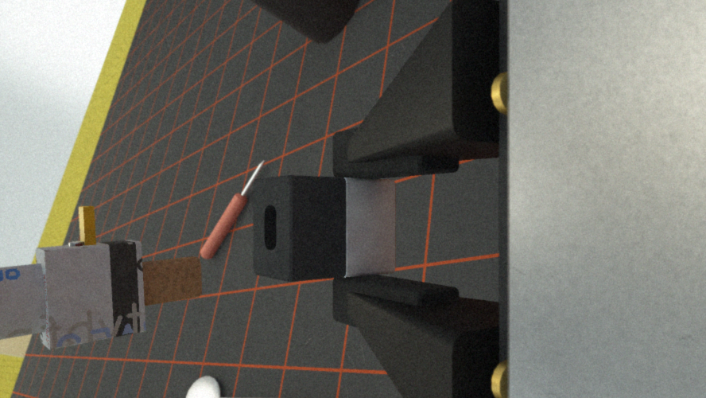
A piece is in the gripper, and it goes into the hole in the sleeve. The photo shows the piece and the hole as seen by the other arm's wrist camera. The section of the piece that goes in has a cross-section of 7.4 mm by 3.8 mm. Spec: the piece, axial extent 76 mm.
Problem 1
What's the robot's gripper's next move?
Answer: Swing the piece's back end 3° toward the top of the picture and 4° away from the viewer, pivoting on its leading end. Shift the piece 8.3 mm toward the top of the picture and 6.1 mm toward the viewer. Then guide it straight in.

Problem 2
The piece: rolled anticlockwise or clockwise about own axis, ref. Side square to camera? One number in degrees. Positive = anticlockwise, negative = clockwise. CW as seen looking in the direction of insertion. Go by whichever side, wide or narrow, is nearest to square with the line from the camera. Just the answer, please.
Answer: -9
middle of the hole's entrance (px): (270, 227)
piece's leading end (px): (197, 276)
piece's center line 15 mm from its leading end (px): (111, 288)
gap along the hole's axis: 12.0 mm
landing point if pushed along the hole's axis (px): (257, 272)
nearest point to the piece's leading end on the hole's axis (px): (208, 228)
